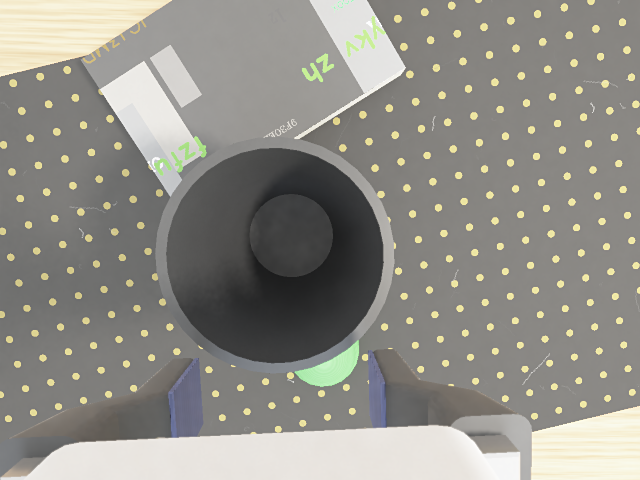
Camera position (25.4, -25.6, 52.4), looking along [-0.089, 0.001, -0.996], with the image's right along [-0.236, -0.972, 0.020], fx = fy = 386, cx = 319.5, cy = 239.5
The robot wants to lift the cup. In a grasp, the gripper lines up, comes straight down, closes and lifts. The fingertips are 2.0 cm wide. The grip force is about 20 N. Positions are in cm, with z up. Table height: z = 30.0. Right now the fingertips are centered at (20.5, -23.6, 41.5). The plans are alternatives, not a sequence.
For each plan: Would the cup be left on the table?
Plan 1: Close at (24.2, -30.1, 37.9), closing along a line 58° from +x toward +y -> Yes
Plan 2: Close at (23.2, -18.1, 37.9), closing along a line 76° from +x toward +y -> Yes
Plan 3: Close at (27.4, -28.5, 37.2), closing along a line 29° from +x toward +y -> Yes
